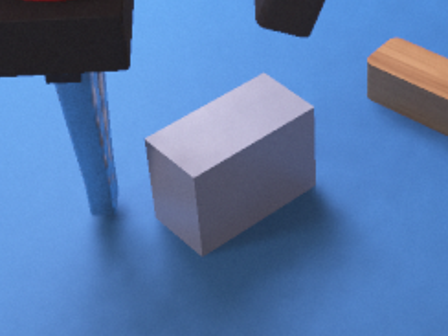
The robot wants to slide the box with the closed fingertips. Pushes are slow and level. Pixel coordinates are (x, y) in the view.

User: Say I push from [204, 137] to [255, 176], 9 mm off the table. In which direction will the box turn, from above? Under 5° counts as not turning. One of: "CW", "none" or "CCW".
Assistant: CW
